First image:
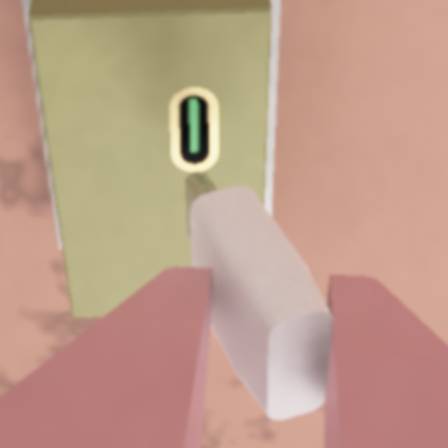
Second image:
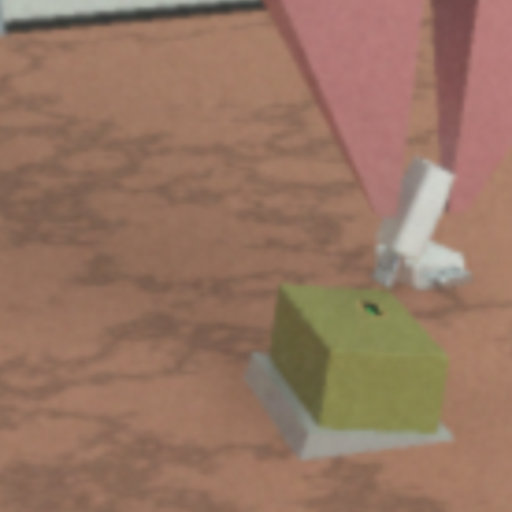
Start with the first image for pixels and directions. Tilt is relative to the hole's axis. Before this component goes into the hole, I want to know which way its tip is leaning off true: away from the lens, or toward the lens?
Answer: Away from the lens

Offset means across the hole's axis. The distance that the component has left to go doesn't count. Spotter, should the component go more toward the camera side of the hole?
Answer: Yes

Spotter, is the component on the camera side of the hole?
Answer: No

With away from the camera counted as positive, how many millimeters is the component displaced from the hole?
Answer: 4 mm

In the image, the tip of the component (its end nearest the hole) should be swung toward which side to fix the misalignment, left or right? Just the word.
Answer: right

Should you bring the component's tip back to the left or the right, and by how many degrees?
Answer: The right, 18°

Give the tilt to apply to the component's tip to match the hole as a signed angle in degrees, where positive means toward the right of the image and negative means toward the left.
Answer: +18°
